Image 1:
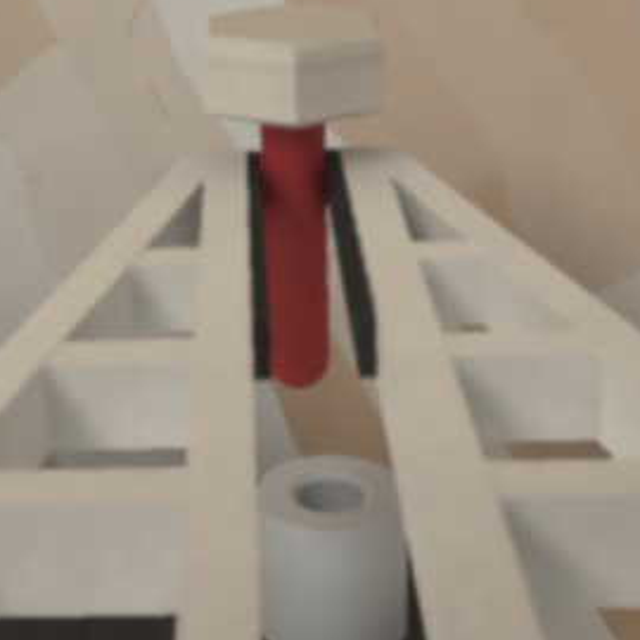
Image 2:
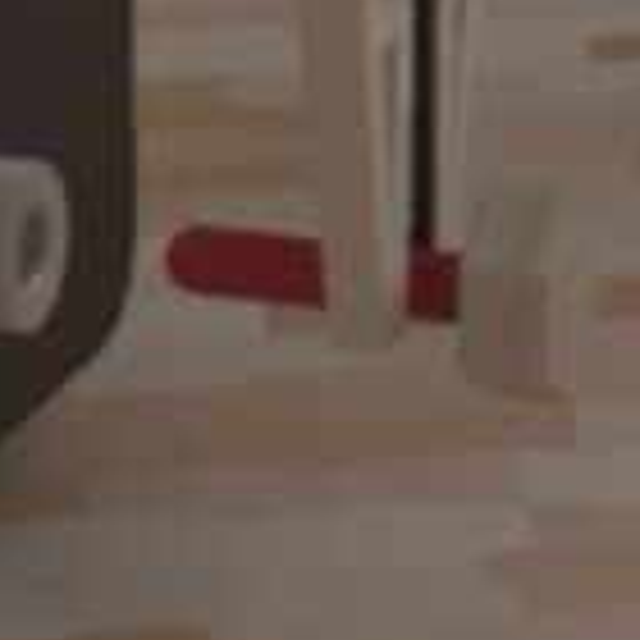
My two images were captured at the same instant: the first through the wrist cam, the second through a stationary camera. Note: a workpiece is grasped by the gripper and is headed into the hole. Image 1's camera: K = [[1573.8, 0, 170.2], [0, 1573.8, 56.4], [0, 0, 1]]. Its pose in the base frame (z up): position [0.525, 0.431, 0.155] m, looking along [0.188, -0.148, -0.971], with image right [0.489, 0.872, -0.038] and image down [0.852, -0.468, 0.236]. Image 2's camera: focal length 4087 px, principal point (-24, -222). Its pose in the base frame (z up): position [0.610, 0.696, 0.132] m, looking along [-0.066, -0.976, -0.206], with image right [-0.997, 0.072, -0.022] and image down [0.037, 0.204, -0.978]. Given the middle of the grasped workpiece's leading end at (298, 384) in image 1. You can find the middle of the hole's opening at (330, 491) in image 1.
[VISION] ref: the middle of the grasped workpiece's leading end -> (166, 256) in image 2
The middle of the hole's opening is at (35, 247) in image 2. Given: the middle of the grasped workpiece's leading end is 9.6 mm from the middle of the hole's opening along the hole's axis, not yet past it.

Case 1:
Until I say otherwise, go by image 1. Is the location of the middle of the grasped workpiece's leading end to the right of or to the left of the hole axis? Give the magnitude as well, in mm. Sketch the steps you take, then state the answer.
Tip at (298, 384), hole at (330, 491)
Gap along the axis ≈ 9.6 mm
Pushed straight in, it lands at (301, 489)
Its miss has a component of 28.9 px to the left
Scale that way ≈ 11.94 px/mm
Offset = 28.9 / 11.94 = 2.4 mm
Answer: 2.4 mm left

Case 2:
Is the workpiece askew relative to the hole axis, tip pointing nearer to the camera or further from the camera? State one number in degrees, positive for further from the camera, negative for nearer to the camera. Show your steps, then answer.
Tip at (298, 384)
30 mm back along its center line: (290, 31)
If it were straight, that would be at (290, 31)
The difference has a component of 0.0 px nearer to the camera
At about 2.83 px/mm, that's 0.0 / 2.83 = 0.0 mm
Its back end leans asin(0.0 / 30) = 0° that way
Answer: 0

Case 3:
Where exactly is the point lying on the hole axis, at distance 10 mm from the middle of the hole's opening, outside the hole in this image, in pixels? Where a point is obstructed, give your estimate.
(328, 381)

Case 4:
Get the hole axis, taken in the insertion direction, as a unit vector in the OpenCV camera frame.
[0.04, 0.97, 0.23]

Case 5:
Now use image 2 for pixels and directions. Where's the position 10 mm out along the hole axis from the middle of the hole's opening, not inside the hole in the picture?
(160, 261)

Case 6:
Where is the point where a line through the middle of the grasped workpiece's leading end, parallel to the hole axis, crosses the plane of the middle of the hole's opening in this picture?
(47, 243)
